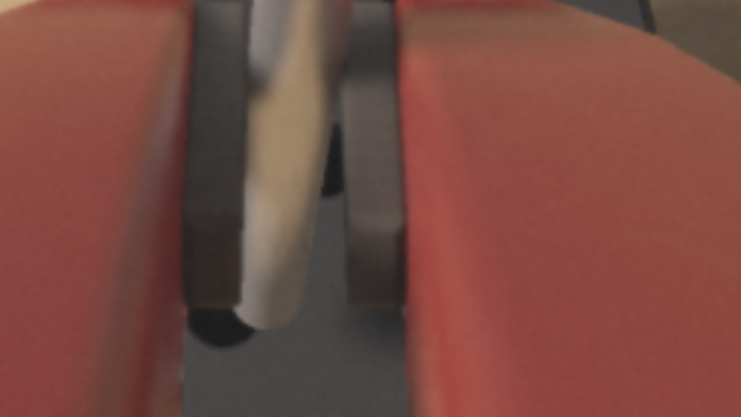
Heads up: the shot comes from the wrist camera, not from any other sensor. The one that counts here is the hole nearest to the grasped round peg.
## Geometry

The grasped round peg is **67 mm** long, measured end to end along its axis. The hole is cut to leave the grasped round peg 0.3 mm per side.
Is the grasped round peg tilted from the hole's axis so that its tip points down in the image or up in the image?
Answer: down

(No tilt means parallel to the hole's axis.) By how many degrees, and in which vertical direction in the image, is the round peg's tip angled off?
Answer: 2.2° down

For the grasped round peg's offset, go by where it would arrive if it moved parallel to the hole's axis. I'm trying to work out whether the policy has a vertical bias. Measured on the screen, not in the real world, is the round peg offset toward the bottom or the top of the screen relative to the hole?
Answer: Bottom

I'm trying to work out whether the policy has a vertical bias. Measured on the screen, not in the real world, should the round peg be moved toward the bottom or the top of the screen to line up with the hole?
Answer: Top

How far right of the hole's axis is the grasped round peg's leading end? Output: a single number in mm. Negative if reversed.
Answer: 2.4

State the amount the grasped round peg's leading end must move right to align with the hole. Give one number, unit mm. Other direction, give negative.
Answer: -2.4

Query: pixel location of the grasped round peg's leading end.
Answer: [266, 293]

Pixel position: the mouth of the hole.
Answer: [224, 307]

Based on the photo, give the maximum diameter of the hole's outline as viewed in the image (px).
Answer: 78 px

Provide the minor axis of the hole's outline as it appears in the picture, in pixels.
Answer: 76 px

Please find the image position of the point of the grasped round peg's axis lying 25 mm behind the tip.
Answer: [280, 183]

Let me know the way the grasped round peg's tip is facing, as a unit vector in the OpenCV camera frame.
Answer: [-0.04, 0.41, 0.91]

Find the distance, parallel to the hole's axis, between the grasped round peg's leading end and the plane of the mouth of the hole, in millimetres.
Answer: Hard to tell from nearly end-on: probably 1 to 21 mm. A look from the side would help.

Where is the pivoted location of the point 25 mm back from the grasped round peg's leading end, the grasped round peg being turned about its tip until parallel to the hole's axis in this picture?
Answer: [266, 202]
